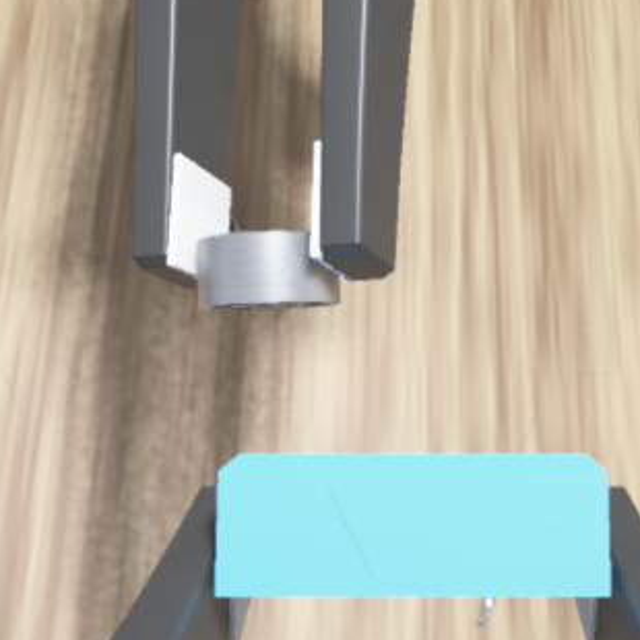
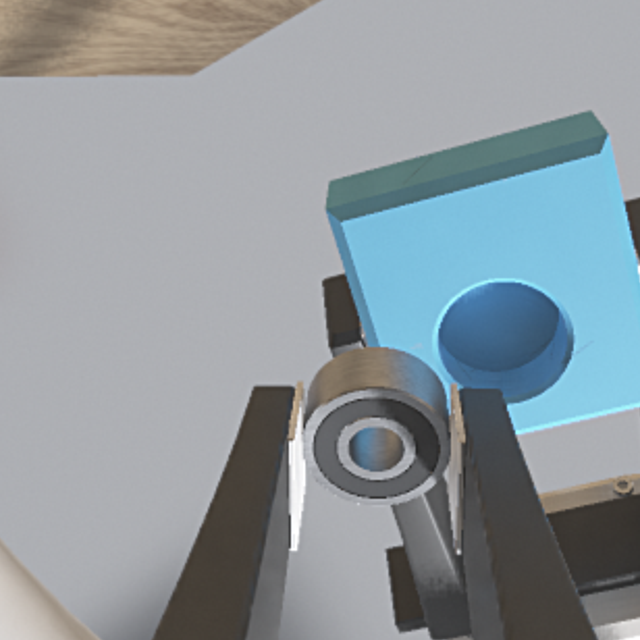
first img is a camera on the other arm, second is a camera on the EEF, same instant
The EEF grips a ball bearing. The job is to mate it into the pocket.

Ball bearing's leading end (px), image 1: (270, 305)
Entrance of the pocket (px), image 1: (404, 454)
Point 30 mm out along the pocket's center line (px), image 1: (404, 233)
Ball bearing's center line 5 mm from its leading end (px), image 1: (269, 270)
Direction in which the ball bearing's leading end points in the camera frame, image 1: [0.03, 1.00, -0.04]
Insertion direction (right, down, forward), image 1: [0.00, 0.99, -0.15]
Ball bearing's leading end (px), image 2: (376, 405)
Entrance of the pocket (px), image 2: (502, 342)
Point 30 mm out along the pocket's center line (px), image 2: (527, 447)
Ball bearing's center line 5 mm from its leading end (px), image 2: (376, 428)
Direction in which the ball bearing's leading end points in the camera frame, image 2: [0.05, -0.44, 0.90]
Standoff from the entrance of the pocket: 20.9 mm
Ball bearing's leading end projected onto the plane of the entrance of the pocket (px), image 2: (377, 338)
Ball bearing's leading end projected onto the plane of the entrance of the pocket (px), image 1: (267, 455)
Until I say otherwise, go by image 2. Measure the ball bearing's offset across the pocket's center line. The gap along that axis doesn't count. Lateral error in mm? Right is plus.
-19.8 mm
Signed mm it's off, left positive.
19.8 mm
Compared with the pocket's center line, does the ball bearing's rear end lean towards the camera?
No
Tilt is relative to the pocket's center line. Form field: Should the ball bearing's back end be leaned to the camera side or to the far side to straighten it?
The back end should be leaned 6° to the camera side.
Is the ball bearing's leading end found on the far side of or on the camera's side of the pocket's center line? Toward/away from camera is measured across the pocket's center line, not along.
Camera's side
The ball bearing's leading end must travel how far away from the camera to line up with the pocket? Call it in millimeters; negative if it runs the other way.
3.2
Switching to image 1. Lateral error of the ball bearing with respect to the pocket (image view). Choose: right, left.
Left
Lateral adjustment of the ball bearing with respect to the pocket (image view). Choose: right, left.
Right
